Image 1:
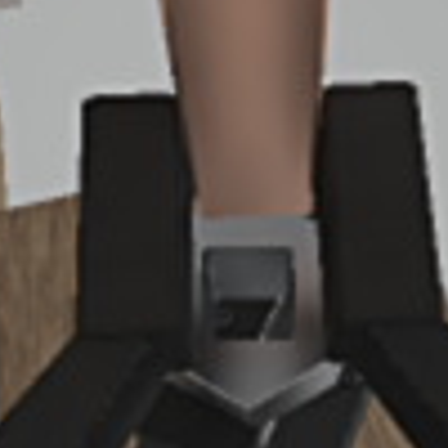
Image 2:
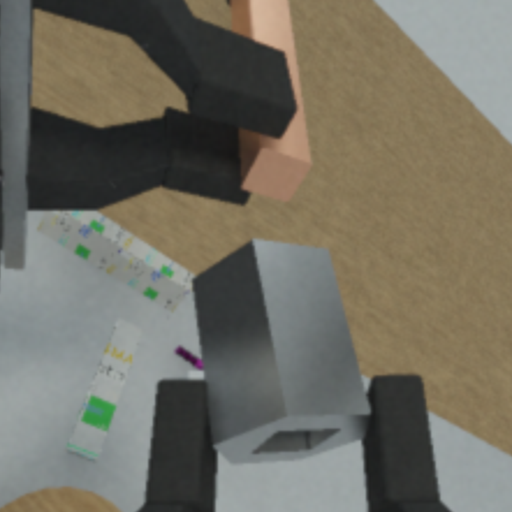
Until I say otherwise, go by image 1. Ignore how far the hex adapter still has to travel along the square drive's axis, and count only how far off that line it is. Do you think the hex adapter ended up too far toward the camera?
Yes
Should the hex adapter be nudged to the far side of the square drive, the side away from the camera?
Yes
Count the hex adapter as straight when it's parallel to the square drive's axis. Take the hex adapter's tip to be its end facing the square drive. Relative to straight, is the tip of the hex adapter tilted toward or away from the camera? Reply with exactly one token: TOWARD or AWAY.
TOWARD
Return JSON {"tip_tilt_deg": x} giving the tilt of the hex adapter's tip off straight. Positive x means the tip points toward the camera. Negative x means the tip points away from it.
{"tip_tilt_deg": 6}
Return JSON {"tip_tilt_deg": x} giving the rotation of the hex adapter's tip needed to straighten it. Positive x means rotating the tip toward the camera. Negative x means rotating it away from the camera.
{"tip_tilt_deg": -6}
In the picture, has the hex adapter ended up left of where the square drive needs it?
Yes
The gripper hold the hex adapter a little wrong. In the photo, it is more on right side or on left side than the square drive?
Left side
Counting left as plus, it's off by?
1.5 mm
